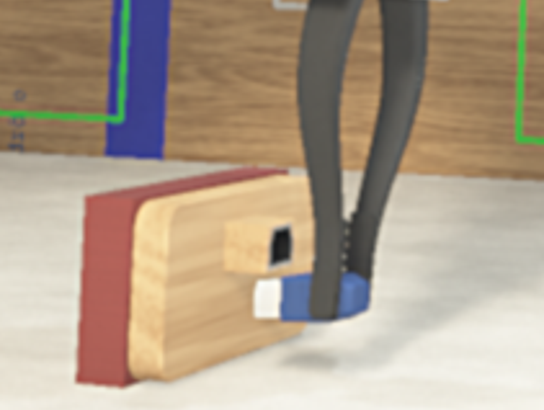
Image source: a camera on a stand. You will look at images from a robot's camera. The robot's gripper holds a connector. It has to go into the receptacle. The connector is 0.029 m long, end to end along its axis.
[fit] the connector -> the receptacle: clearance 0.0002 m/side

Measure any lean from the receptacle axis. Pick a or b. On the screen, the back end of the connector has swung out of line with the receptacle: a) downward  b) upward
b
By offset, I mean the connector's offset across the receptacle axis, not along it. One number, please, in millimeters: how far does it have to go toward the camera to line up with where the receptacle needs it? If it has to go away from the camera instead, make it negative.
-14.8 mm
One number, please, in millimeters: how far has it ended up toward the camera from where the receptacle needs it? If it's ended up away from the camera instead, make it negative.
+14.8 mm
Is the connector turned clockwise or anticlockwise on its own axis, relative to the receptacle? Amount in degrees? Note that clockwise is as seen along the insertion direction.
3° clockwise
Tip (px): [266, 296]
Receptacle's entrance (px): [280, 245]
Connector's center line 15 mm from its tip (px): [315, 297]
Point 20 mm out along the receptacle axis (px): [345, 250]
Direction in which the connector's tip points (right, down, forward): [-0.95, 0.06, 0.32]
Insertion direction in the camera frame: [-0.95, -0.01, 0.30]
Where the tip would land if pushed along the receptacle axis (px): [254, 295]
